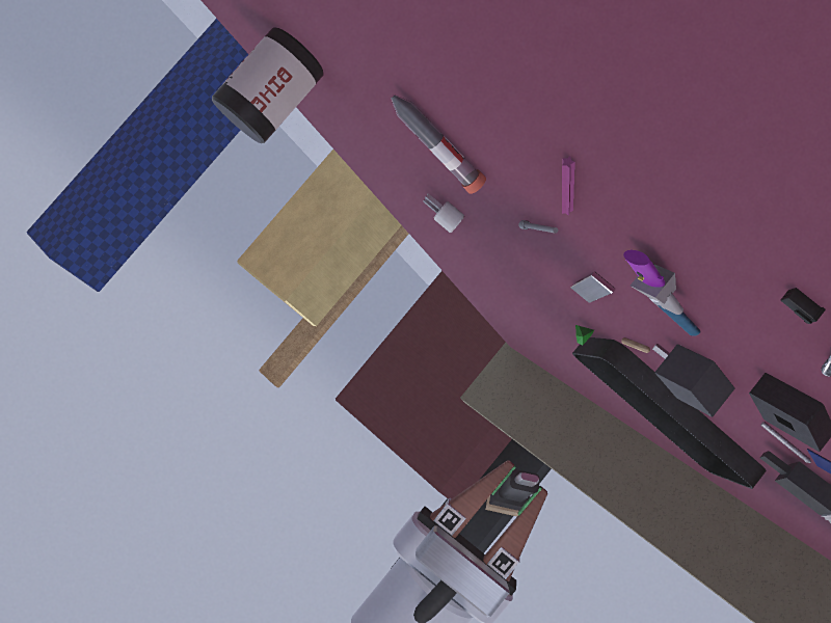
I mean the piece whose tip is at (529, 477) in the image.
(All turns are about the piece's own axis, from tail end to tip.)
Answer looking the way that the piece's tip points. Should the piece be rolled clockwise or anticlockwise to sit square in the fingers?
anticlockwise
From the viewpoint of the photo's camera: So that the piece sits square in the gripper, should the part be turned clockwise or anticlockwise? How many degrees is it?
26° clockwise
